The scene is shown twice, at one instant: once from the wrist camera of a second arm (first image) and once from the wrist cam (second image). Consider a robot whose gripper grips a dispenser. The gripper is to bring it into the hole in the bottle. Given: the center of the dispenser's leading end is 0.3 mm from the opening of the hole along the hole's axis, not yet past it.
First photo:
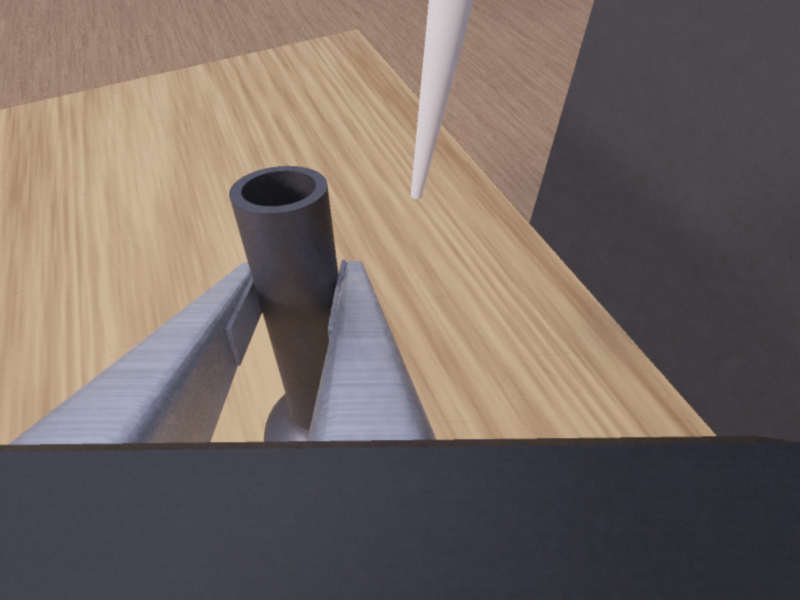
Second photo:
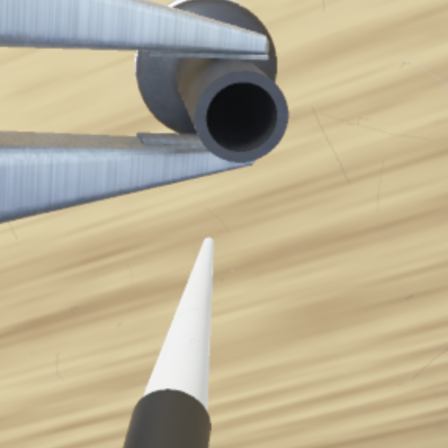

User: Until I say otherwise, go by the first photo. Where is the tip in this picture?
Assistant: [416, 195]
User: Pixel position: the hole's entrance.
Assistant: [278, 187]
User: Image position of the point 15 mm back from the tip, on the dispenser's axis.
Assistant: [434, 96]
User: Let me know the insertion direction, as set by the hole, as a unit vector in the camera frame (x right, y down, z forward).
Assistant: [0.00, 0.75, 0.66]
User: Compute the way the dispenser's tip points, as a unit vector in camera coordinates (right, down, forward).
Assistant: [-0.12, 0.64, 0.76]
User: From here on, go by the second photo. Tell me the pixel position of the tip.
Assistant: [208, 242]
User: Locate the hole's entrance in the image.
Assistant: [241, 117]
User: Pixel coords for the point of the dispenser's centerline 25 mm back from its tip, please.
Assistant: [195, 308]
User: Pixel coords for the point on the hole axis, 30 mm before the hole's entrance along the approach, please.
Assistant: [268, 154]
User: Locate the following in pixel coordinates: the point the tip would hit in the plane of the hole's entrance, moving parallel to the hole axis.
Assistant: [208, 241]
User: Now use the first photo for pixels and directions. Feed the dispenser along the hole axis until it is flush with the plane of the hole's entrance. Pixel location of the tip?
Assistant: [416, 197]
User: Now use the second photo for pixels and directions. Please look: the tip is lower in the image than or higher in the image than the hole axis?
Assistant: lower
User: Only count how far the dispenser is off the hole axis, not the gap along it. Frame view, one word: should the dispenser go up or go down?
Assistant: up
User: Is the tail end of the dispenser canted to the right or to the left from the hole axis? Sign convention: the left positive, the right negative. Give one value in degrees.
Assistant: 9
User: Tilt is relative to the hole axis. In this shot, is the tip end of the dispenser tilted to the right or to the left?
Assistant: It's tilted to the right.
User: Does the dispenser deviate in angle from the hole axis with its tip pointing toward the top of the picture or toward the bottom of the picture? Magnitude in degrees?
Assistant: 7 deg up
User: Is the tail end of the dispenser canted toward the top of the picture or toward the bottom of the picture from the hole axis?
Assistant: down
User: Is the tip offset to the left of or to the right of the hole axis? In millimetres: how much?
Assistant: 4.2 mm left
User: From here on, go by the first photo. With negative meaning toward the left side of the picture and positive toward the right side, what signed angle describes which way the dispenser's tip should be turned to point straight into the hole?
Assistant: +6°
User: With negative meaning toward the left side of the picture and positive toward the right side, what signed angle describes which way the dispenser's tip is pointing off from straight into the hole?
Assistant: -6°
